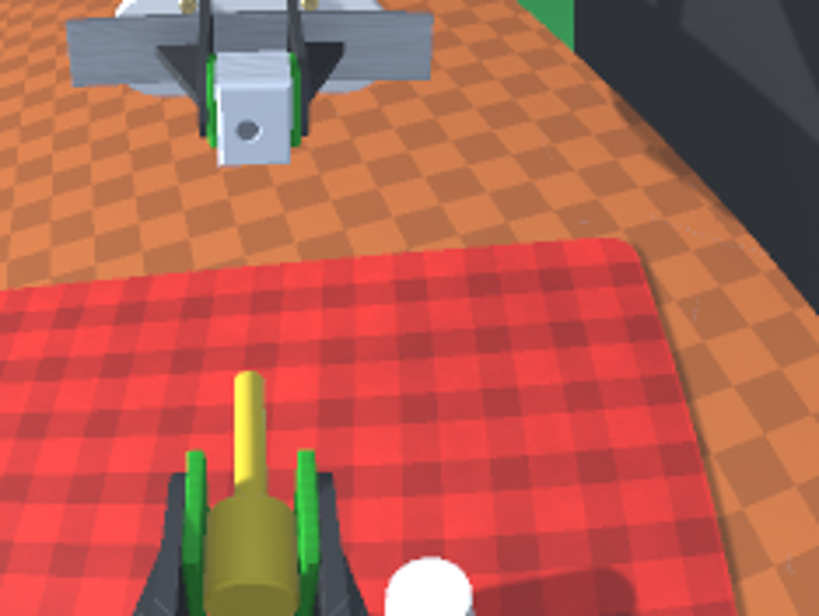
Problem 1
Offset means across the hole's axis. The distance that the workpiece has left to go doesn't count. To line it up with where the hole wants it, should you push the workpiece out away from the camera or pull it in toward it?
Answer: Pull in
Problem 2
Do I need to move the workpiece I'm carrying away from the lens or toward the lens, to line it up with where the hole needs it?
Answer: I need to move it toward the lens.
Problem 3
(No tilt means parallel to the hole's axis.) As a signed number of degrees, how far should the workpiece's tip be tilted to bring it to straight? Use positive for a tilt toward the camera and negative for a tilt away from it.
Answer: +5°
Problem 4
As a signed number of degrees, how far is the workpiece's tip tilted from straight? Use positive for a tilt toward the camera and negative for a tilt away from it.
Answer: -5°
